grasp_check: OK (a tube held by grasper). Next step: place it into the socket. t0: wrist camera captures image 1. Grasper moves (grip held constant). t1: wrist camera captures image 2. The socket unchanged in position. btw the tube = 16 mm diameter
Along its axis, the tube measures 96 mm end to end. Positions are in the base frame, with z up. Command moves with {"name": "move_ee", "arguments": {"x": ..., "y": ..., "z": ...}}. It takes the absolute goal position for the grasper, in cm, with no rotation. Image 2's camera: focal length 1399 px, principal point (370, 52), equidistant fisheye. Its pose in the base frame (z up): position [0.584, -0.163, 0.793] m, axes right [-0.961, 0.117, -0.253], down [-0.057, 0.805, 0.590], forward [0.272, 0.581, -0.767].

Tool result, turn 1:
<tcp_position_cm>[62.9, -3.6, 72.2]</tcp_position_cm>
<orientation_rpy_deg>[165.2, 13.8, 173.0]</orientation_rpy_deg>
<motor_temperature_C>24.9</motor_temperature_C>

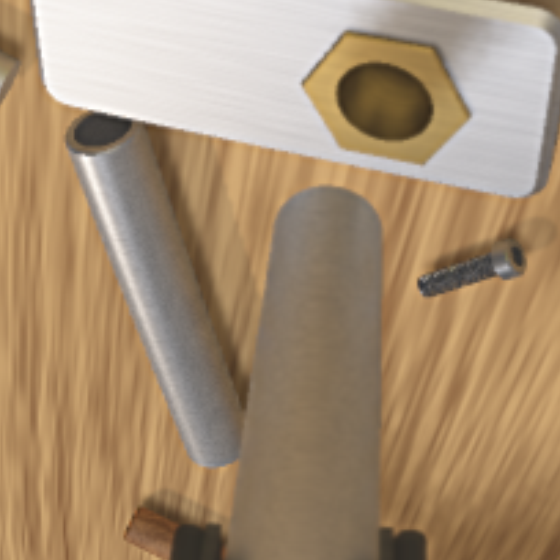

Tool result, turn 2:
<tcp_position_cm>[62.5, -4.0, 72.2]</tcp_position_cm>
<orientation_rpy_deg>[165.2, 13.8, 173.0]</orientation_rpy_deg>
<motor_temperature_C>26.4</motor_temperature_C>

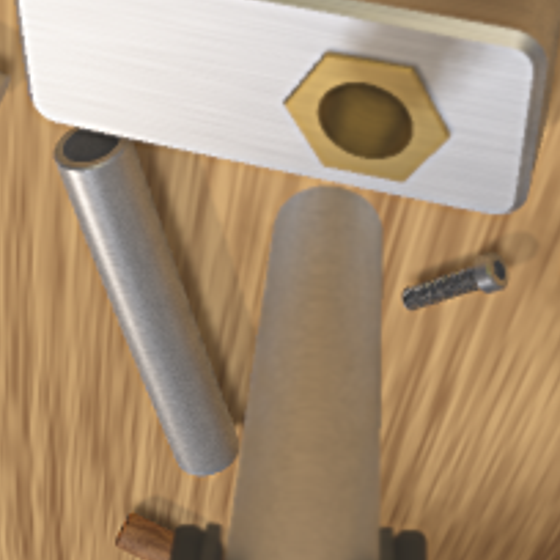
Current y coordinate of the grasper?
-4.0 cm

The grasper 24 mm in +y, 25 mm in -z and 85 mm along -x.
{"name": "move_ee", "arguments": {"x": 54.0, "y": -1.6, "z": 69.7}}

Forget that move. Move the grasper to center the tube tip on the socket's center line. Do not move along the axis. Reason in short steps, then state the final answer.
Now at [62.5, -4.0, 72.2]
Move by [0.3, 0.4, 0.0]
x: 62.5 + 0.3 = 62.8
y: -4.0 + 0.4 = -3.6
z: 72.2 + 0.0 = 72.2
Final answer: {"name": "move_ee", "arguments": {"x": 62.8, "y": -3.6, "z": 72.2}}

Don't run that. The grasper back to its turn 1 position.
{"name": "move_ee", "arguments": {"x": 62.9, "y": -3.6, "z": 72.2}}
